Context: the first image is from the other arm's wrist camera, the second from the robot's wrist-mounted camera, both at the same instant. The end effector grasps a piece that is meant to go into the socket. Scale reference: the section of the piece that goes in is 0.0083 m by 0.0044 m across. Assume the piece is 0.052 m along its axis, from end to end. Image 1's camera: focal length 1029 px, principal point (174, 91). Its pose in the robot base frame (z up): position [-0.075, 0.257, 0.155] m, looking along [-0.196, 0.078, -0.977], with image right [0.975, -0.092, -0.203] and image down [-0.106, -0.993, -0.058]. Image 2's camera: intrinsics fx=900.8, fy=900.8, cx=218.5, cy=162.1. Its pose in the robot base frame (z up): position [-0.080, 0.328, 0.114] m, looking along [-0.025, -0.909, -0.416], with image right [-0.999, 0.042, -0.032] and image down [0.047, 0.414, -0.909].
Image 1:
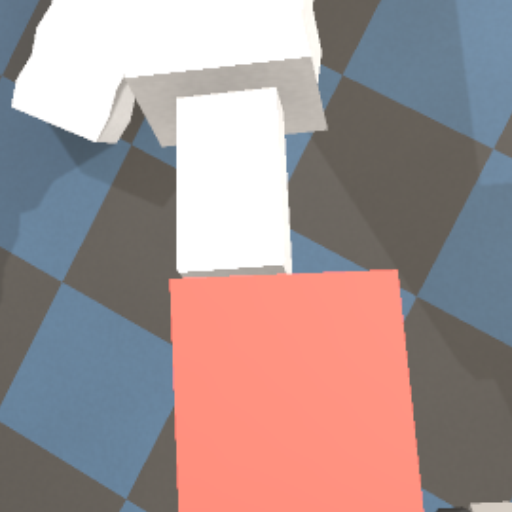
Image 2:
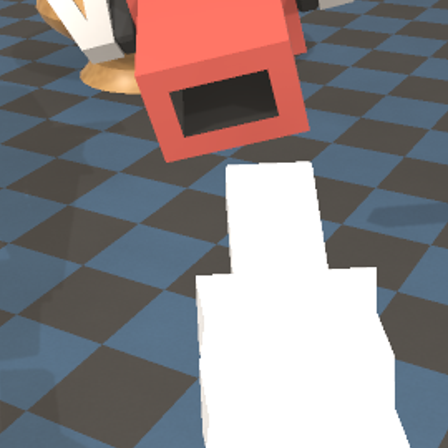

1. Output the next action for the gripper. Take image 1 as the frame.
Swing the piece's tail end 12 deg towards the camera, pivoting on its tip. Turn it 13 deg counterclockwise, as seen from its tail end. Shift the piece 2.9 mm right and 8.2 mm towards the camera. Then push it straight in.
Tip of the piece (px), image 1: (235, 277)
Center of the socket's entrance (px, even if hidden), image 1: (276, 285)
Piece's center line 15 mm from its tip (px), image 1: (230, 106)
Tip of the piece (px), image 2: (267, 176)
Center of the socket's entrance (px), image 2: (224, 104)
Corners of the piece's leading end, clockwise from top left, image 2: (227, 165), (309, 161), (306, 187), (227, 191)
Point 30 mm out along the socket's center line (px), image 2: (247, 352)
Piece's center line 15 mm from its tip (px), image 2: (282, 309)
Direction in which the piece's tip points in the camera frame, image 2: [-0.05, -0.77, 0.64]
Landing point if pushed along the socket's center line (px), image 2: (266, 165)
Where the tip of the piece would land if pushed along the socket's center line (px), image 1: (236, 301)
